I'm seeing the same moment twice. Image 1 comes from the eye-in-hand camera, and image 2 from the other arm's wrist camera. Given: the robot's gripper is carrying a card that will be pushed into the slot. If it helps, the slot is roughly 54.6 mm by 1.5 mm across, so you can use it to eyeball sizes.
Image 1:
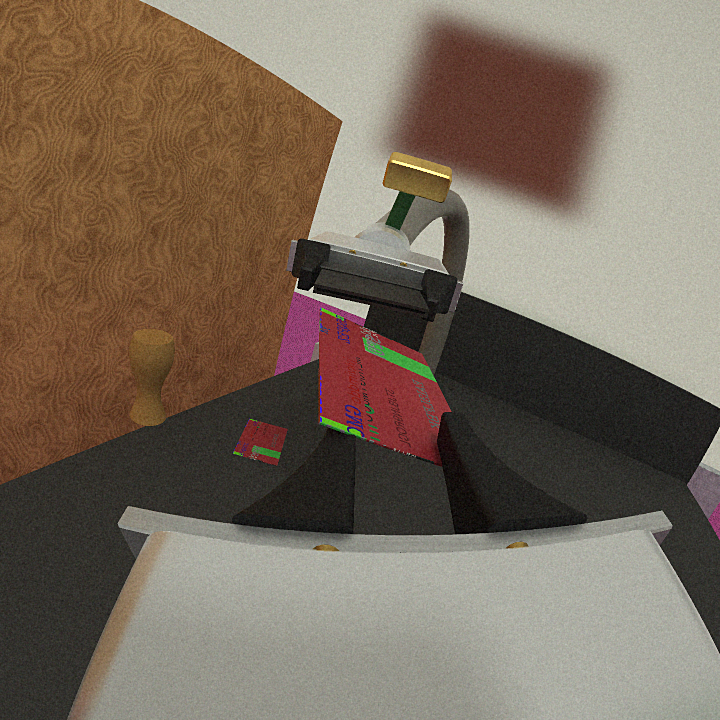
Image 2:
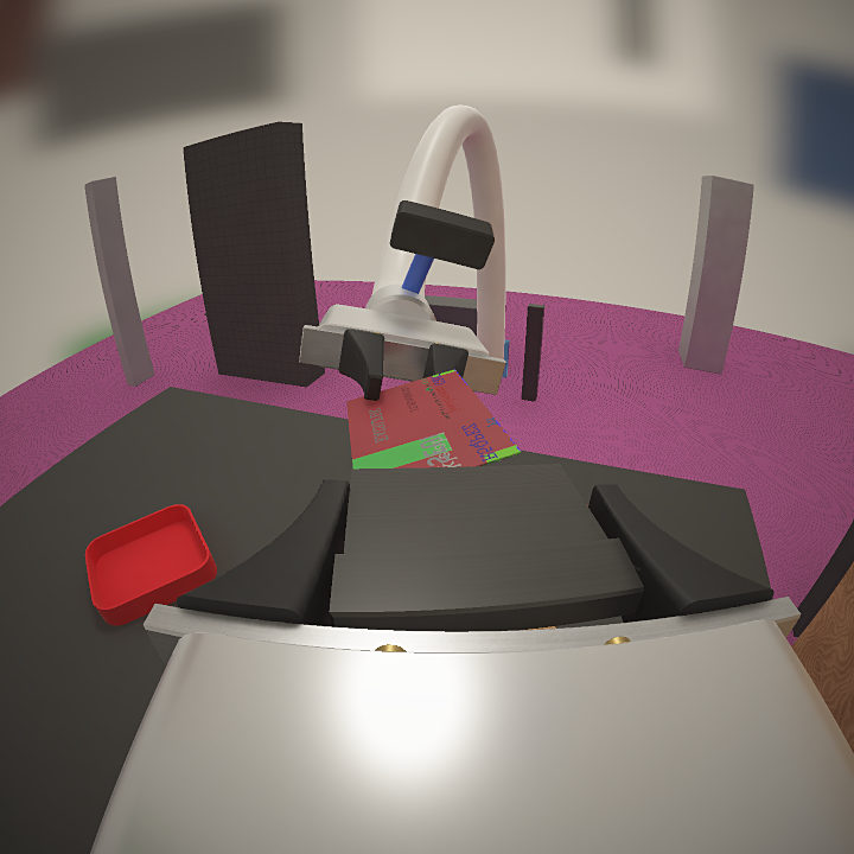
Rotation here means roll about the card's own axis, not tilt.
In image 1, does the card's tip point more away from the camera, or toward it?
Away

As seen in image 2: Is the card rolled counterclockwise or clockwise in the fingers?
Counterclockwise

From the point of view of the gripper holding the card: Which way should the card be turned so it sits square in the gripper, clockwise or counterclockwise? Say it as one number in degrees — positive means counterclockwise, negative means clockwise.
+25
